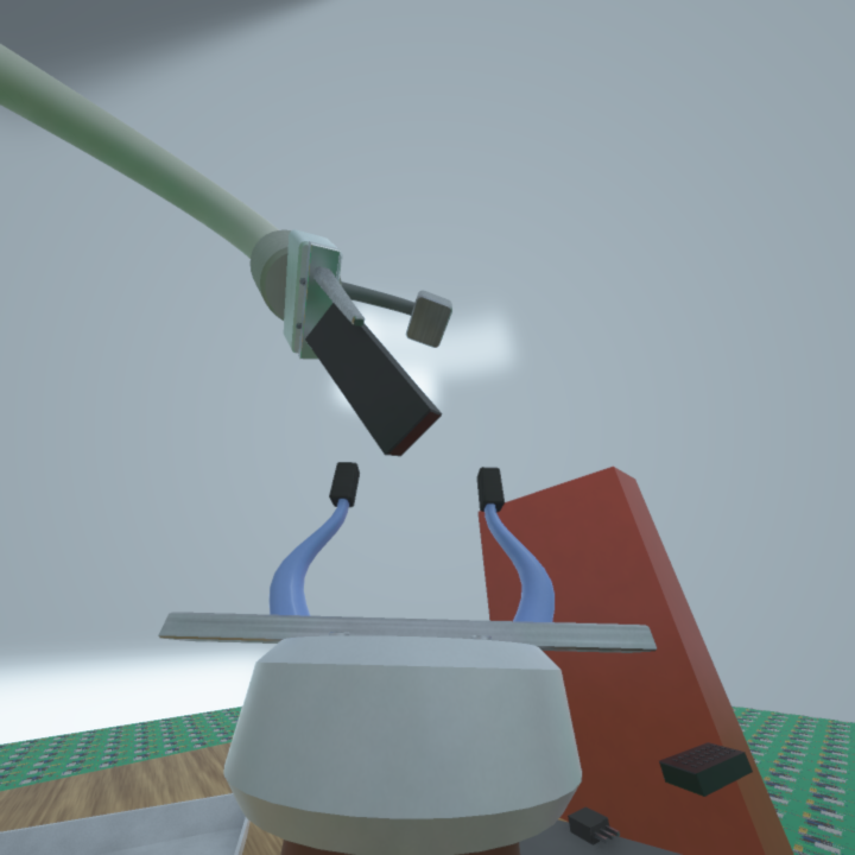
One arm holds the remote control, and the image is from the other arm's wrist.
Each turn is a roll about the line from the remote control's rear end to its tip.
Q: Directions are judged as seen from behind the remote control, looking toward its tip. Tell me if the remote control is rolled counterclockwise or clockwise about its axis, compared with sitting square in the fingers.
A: Counterclockwise
